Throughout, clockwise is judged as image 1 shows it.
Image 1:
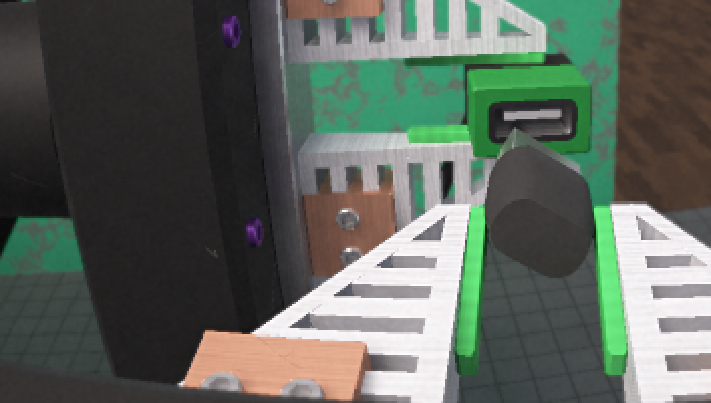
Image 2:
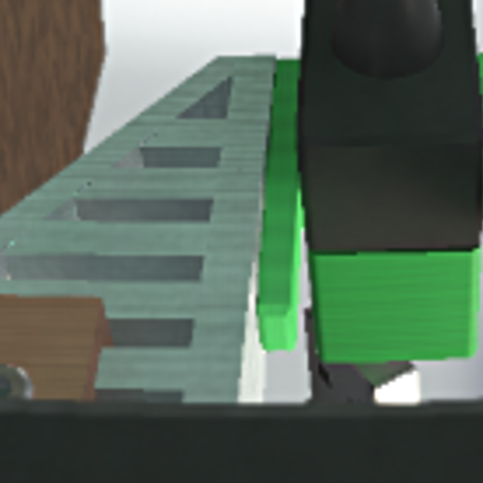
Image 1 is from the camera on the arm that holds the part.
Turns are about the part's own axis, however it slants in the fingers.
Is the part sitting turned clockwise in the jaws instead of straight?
Yes
